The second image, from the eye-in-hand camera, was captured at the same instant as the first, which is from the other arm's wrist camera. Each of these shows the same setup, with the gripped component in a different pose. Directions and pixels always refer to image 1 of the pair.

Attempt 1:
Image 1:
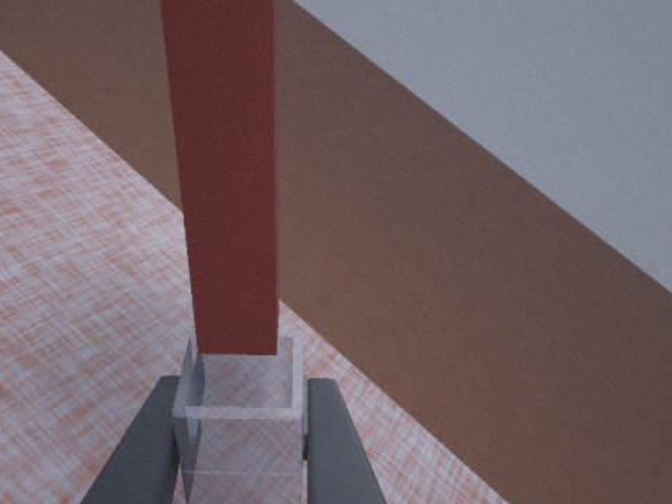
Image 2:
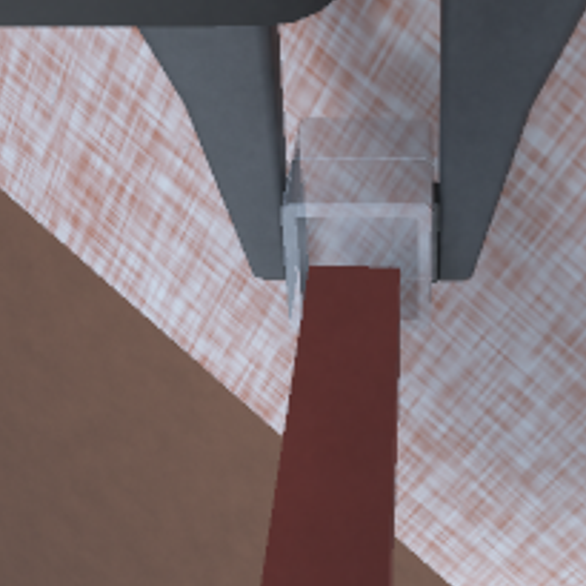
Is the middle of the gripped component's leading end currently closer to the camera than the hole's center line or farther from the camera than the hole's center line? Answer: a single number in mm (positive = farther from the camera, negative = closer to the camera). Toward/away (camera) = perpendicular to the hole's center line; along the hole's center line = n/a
0
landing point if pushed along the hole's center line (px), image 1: (242, 369)

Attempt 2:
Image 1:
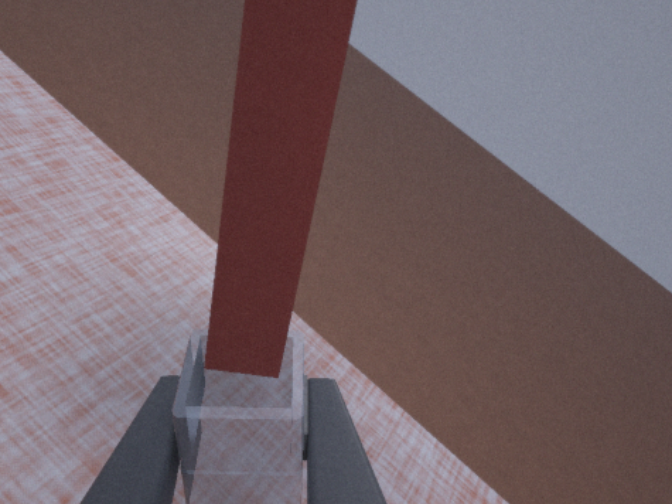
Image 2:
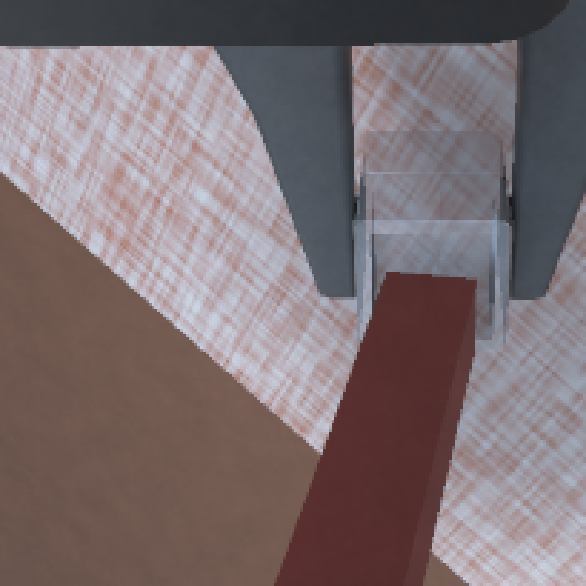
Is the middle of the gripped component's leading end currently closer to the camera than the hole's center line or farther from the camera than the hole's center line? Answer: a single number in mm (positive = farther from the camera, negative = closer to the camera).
2
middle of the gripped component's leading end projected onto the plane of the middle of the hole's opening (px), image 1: (245, 361)

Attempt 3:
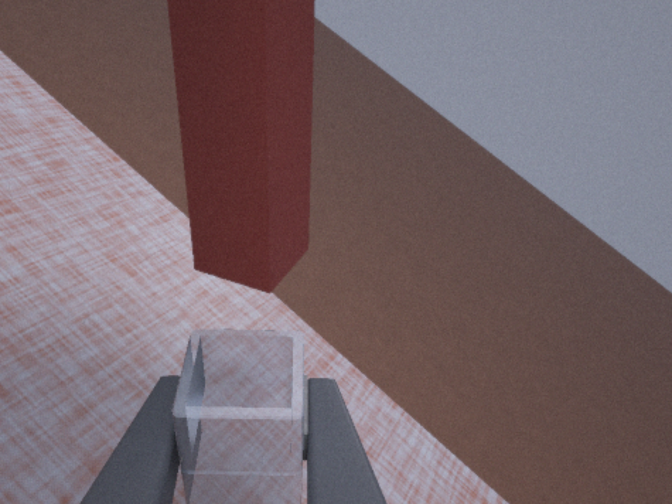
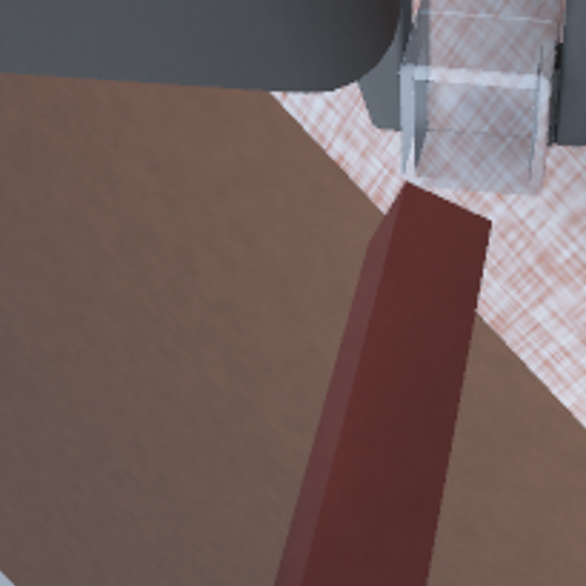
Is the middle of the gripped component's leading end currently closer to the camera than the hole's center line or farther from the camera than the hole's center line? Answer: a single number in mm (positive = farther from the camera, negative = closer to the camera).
-3
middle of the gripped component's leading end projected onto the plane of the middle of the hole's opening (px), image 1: (257, 378)

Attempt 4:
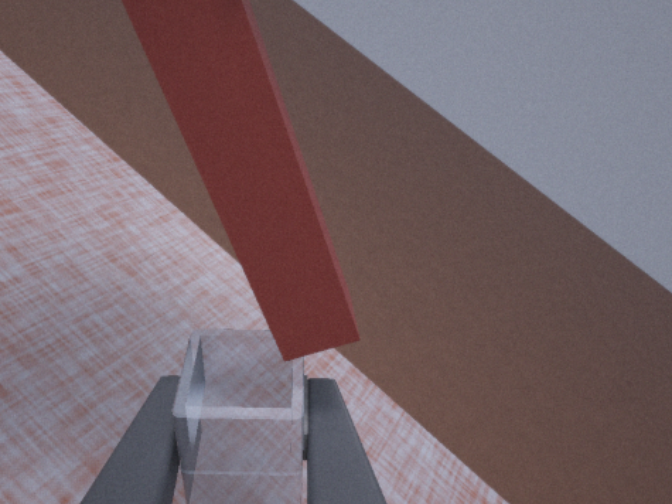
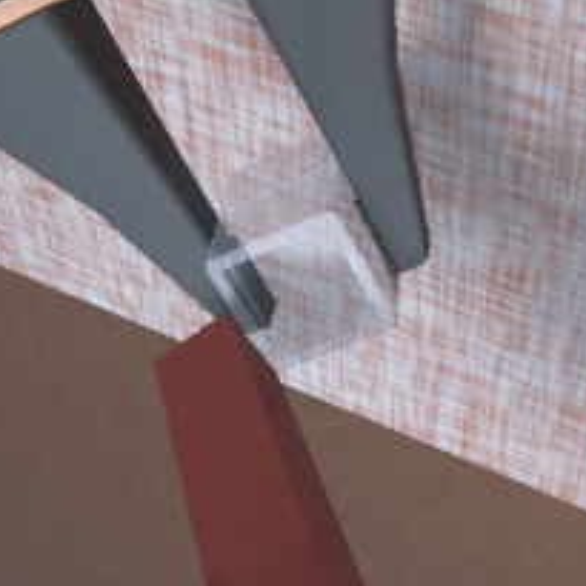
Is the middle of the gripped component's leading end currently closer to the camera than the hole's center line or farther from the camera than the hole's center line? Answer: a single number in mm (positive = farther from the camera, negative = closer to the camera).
-1
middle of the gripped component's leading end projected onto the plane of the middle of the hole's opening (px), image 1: (317, 370)

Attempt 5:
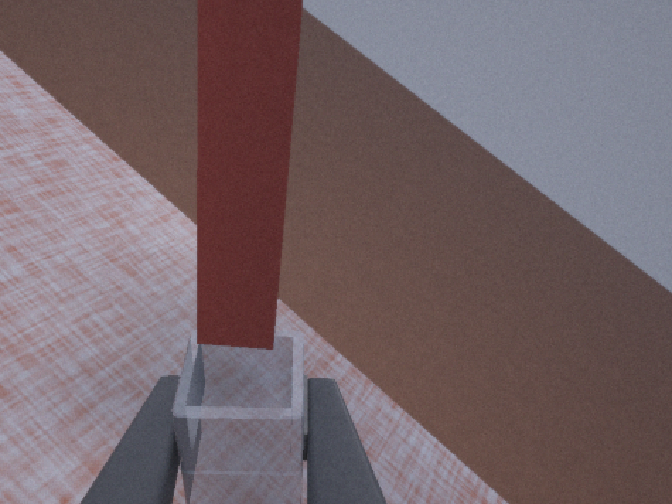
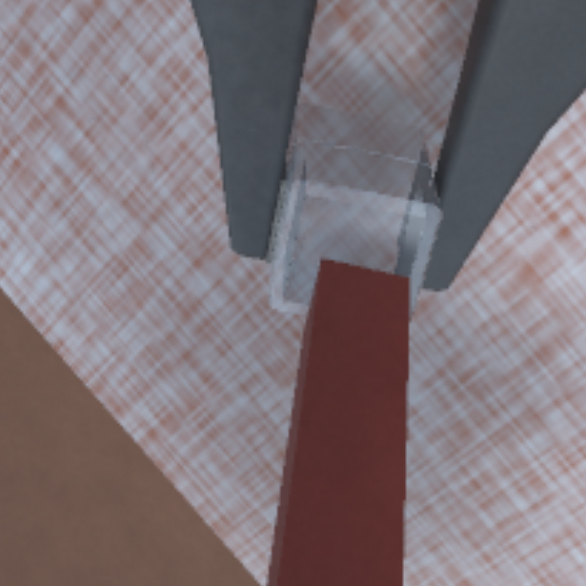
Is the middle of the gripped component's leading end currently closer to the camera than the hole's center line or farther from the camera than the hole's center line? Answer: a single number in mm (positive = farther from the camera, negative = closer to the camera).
3
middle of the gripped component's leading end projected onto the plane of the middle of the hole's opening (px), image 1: (240, 359)

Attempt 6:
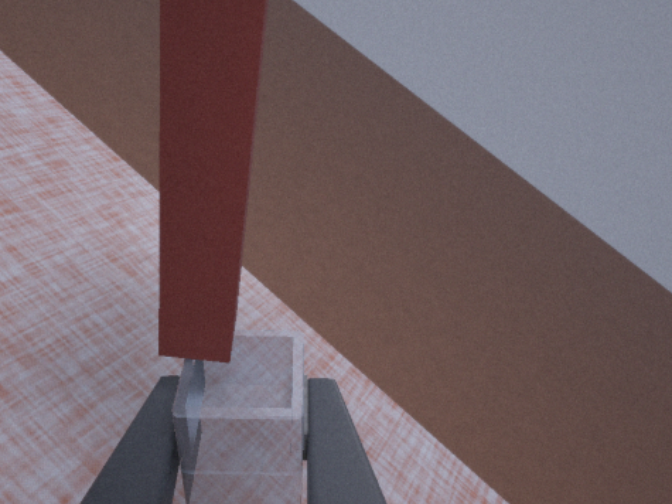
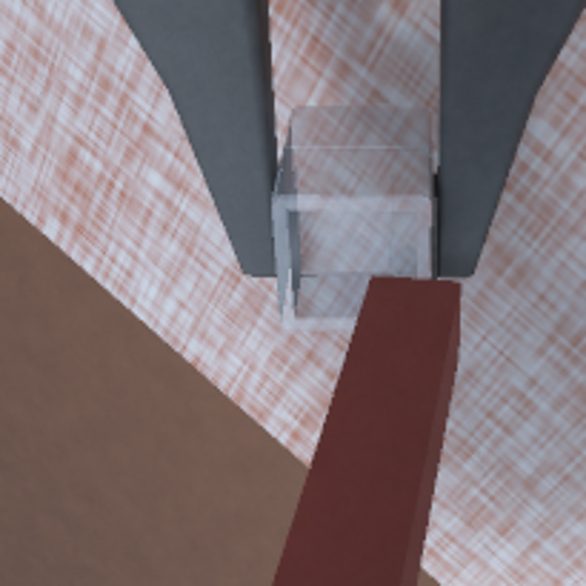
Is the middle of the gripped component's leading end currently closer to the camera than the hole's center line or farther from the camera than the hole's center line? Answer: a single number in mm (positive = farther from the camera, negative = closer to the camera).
10
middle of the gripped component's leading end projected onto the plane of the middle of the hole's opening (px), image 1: (199, 339)
